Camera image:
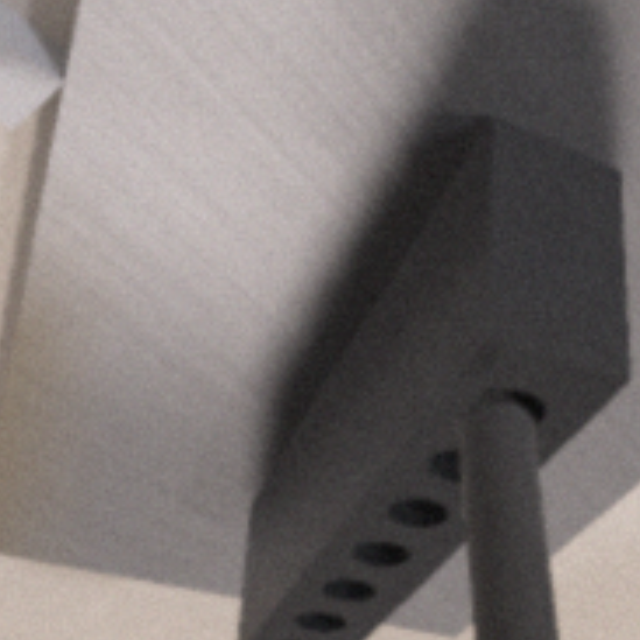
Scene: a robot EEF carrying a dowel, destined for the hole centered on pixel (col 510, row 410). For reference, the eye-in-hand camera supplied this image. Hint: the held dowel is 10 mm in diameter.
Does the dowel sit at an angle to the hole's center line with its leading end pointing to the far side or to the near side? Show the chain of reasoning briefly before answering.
If it were straight, the dowel would be seen about 56° from end-on
It's seen about 50° from end-on
Its back end leans 56 - 50 = 6° to the near side, so its leading end points to the far side
Final answer: Far side

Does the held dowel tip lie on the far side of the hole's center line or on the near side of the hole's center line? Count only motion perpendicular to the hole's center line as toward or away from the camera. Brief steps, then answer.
Leading end at (492, 391), hole at (510, 410)
Gap along the axis ≈ 5.2 mm
Pushed straight in, it lands at (492, 359)
Its miss has a component of 51.3 px to the near side
Scale that way ≈ 4.16 px/mm
Offset = 51.3 / 4.16 = 12.3 mm
Final answer: Near side

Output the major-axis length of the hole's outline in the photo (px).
72 px

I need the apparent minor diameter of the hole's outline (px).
40 px

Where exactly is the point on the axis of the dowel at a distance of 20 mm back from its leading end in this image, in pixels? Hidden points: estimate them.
(504, 516)

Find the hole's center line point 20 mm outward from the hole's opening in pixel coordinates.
(510, 533)

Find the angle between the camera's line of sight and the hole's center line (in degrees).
56°

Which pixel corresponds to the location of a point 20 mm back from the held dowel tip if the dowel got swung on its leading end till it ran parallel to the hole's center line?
(491, 524)
